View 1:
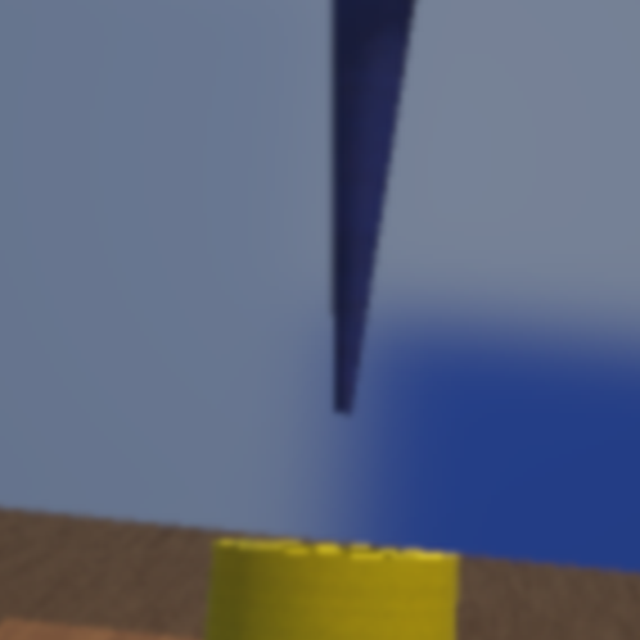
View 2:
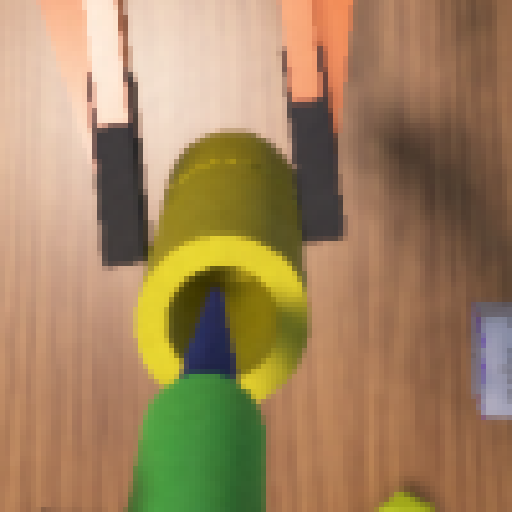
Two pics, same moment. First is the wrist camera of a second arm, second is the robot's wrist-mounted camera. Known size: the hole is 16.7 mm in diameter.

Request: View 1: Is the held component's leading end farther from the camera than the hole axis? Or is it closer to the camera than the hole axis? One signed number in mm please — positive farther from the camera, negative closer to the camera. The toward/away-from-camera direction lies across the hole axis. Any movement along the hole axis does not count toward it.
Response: -8

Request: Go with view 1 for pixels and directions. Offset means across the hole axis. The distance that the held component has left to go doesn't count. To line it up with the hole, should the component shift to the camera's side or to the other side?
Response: the other side

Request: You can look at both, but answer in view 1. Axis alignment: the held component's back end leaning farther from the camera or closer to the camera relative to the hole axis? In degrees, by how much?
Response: 0°

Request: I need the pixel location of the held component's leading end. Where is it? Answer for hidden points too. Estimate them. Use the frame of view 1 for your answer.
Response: (342, 413)

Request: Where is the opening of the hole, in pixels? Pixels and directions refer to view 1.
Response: (336, 549)

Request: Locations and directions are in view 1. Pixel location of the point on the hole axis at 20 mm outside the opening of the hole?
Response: (350, 354)

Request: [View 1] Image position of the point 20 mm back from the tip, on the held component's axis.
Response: (357, 216)

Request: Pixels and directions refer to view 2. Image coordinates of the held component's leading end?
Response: (216, 296)

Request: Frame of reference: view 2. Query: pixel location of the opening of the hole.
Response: (222, 322)

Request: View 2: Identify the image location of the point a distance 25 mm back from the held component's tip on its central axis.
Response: (210, 362)

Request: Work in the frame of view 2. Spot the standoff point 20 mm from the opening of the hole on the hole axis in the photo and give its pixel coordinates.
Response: (219, 372)

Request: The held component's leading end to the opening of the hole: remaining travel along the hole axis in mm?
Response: 13 mm

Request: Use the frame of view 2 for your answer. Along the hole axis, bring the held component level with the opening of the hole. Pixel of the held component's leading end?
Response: (218, 267)

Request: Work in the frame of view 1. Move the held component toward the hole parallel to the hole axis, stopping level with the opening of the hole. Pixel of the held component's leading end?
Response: (332, 551)

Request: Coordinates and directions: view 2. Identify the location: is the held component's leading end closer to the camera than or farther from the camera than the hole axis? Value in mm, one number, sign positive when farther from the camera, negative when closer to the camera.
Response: -8

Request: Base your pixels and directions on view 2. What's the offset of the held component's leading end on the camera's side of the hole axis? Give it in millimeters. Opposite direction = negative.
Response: 8
